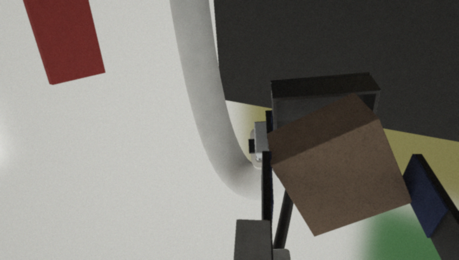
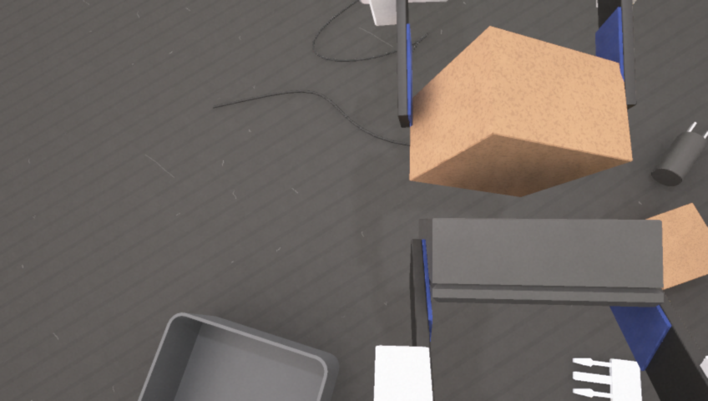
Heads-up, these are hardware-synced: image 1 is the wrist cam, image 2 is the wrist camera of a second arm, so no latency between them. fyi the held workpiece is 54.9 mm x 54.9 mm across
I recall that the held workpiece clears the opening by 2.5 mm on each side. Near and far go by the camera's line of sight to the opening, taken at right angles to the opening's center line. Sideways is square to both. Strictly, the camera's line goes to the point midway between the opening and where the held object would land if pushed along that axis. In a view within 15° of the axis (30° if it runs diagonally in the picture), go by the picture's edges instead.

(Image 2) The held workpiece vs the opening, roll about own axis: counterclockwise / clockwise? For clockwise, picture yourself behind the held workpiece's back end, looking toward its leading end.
counterclockwise

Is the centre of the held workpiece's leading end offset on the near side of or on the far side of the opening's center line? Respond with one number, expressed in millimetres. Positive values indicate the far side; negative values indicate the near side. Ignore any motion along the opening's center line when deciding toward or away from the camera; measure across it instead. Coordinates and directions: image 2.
2.6

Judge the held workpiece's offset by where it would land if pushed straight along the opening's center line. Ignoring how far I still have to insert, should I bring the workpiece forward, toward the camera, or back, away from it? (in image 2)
I should bring it forward.

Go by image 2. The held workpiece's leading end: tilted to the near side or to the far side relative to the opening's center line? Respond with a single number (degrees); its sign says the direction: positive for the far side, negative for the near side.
-11

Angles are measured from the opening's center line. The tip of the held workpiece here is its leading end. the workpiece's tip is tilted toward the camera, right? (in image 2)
yes

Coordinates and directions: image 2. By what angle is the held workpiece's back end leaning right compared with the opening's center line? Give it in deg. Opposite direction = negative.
-2

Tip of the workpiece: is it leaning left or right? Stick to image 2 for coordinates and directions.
Right.

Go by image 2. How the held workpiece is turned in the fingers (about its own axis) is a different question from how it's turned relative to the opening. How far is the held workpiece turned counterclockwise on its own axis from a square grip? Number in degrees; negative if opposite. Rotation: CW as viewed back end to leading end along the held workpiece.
29
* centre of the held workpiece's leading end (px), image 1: x=326, y=149
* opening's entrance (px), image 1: x=322, y=135
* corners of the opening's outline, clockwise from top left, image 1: x=276, y=101, x=376, y=93, x=362, y=164, x=278, y=168
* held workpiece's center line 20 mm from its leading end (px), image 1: x=334, y=166
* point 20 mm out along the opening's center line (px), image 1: x=328, y=155
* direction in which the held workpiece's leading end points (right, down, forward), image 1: [0.07, -0.44, 0.89]
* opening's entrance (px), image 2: x=514, y=219
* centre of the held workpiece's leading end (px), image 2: x=509, y=172
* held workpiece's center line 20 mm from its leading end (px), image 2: x=507, y=121
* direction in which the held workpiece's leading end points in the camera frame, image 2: [-0.04, 0.97, -0.24]
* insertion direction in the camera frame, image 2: [-0.01, 1.00, -0.05]
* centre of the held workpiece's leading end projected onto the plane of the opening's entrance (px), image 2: x=510, y=219
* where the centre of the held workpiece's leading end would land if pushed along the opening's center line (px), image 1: x=321, y=131

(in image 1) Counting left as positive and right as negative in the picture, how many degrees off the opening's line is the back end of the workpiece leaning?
-4°

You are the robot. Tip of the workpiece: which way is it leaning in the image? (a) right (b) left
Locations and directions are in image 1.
b
